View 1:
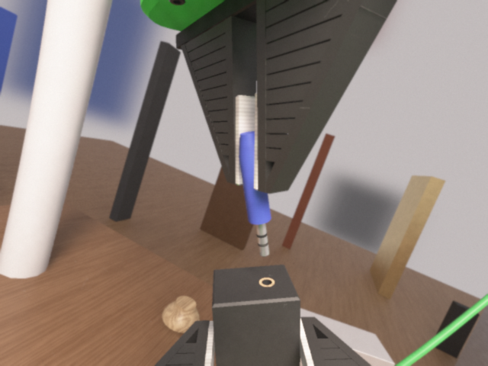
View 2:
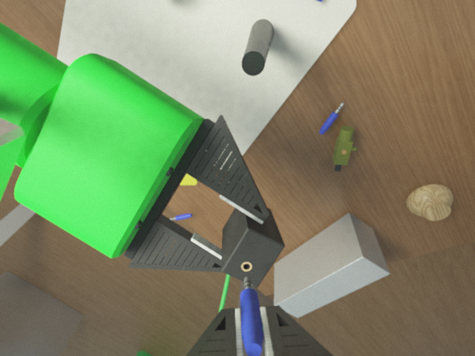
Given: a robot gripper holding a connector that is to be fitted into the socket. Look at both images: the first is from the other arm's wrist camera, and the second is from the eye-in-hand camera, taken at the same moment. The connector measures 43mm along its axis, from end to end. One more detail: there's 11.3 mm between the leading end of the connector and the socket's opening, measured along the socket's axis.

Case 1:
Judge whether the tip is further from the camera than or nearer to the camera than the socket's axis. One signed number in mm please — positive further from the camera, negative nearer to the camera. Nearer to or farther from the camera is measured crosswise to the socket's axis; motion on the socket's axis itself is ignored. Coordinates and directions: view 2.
-0.9

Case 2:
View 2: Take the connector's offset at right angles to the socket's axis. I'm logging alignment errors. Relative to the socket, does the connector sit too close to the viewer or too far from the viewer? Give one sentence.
It sits too close to the viewer.

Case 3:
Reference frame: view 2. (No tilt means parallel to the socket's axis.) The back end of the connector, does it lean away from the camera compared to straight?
No

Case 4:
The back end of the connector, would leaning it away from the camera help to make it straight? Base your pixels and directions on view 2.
Yes
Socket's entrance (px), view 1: x=266, y=282
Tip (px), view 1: x=264, y=254
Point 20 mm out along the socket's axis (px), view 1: x=265, y=230
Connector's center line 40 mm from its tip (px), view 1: x=249, y=143
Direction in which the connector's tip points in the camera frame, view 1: [0.15, 0.94, 0.30]
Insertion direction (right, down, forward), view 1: [0.04, 0.98, 0.20]
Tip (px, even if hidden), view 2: x=247, y=279
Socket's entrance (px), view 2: x=246, y=266
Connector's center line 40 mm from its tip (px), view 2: x=253, y=342
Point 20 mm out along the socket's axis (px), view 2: x=249, y=293
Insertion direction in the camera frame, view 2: [-0.02, -0.26, 0.96]
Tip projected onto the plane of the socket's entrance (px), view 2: x=246, y=265
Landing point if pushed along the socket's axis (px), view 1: x=265, y=283
